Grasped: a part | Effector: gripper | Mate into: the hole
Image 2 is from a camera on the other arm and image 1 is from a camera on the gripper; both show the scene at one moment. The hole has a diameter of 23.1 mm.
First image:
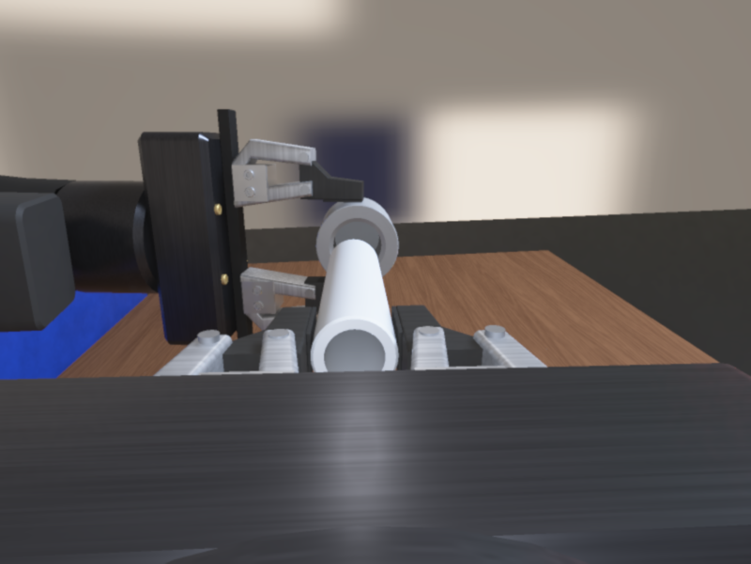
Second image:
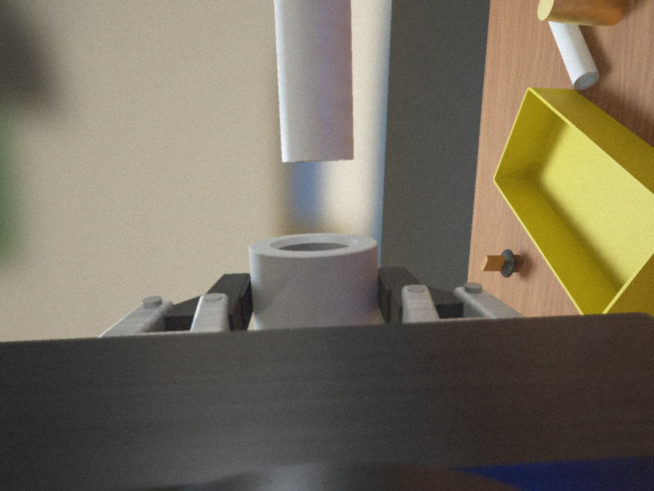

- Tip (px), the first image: (353, 263)
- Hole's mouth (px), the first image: (357, 246)
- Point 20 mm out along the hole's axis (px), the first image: (358, 255)
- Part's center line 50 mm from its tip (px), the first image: (354, 300)
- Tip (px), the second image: (318, 160)
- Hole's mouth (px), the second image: (313, 242)
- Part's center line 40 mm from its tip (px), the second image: (313, 12)
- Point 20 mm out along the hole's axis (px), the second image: (311, 177)
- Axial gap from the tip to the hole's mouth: 25 mm
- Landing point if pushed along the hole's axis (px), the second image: (321, 243)
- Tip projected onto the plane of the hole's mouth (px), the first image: (353, 251)
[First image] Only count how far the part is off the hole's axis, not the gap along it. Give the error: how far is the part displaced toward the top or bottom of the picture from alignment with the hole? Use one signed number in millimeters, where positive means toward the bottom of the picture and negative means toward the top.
+2 mm
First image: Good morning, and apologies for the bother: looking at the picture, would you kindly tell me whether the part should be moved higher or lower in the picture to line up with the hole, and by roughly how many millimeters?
Higher, by 2 mm
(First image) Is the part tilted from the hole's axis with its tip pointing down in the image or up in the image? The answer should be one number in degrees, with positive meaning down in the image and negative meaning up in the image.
0
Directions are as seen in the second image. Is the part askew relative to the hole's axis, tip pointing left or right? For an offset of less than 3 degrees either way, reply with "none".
none
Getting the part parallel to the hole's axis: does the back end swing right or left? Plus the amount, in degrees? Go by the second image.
0 degrees
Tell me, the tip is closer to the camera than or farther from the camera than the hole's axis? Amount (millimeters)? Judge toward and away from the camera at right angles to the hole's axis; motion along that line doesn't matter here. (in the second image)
Closer, 2 mm
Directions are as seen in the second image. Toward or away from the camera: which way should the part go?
Away from the camera
